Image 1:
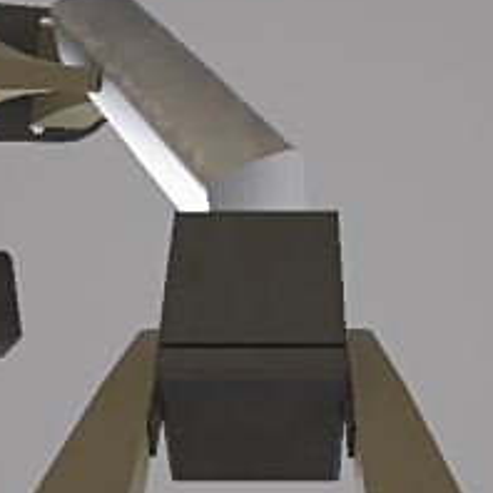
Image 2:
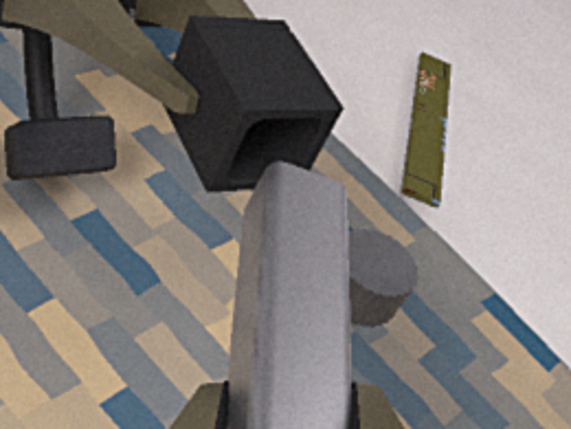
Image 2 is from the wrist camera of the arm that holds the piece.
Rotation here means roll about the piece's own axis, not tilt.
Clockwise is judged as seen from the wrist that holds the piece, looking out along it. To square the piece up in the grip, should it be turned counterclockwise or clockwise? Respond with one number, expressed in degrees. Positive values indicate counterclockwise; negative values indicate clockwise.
25
